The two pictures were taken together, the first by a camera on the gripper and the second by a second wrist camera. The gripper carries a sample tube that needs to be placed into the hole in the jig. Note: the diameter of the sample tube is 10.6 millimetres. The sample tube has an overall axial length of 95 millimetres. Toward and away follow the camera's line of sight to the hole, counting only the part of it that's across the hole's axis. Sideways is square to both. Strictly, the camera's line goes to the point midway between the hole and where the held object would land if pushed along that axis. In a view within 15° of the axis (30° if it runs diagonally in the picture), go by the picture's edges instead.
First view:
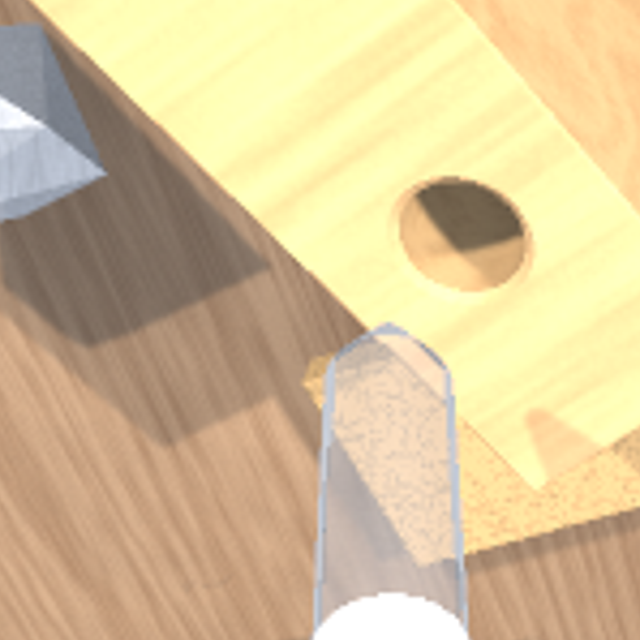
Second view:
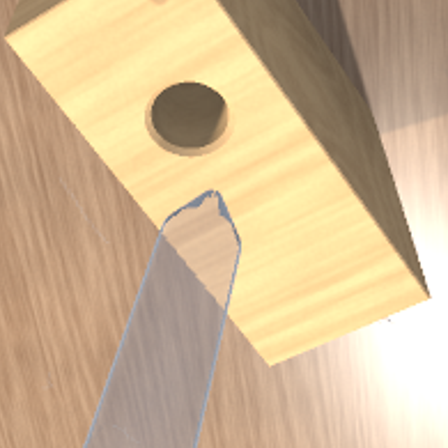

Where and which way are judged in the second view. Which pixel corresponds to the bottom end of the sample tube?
(212, 197)

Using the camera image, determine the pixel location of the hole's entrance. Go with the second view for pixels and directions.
(189, 118)

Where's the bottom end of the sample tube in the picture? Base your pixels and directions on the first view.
(389, 335)

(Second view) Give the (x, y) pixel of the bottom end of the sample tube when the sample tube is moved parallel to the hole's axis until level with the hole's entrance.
(211, 121)

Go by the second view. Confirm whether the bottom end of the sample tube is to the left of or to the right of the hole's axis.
Right

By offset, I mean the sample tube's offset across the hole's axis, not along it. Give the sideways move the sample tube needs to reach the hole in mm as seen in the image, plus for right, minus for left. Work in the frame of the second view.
-3.4 mm

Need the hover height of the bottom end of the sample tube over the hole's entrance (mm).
19.5 mm

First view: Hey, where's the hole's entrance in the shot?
(461, 242)

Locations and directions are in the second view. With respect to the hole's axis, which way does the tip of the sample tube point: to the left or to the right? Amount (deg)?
Right, 11°

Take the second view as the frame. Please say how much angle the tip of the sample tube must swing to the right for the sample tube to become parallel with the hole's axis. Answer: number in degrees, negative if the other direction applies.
-11

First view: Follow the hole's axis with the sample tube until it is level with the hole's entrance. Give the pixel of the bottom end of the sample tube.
(426, 239)

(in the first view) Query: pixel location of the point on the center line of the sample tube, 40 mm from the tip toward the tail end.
(391, 593)

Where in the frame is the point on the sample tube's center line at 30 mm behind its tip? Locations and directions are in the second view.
(166, 359)

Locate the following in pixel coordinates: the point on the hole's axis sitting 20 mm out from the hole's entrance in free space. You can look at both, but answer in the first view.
(427, 340)

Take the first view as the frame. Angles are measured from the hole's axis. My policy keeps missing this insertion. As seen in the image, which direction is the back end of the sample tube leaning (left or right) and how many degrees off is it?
Right, 9 degrees

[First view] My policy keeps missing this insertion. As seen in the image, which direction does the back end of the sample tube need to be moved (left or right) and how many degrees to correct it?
Left, 9 degrees
